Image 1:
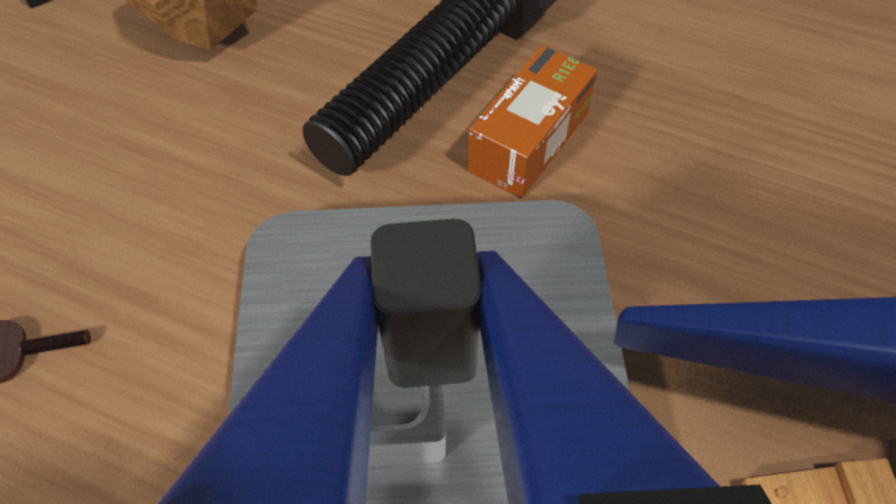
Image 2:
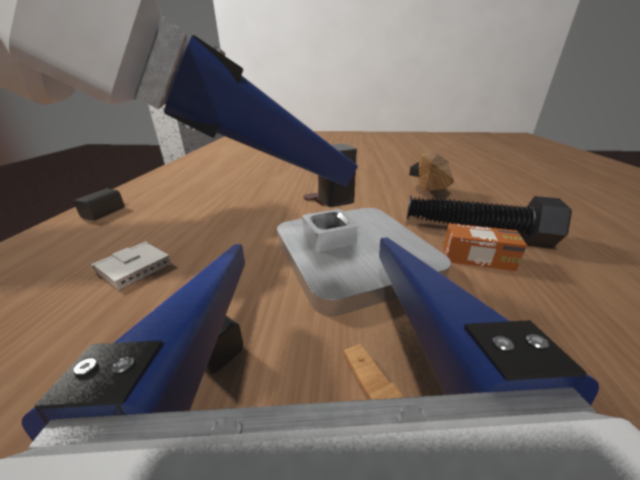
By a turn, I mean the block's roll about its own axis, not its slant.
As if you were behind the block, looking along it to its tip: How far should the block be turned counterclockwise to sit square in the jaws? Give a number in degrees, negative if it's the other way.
-2

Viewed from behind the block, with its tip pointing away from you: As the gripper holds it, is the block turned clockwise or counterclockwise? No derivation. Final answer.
Counterclockwise
